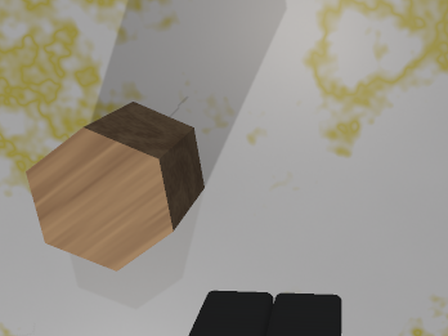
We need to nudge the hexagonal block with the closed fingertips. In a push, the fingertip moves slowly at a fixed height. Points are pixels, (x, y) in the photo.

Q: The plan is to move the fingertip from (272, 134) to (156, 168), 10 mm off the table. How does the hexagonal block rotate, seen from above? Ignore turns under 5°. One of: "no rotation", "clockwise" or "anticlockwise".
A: no rotation
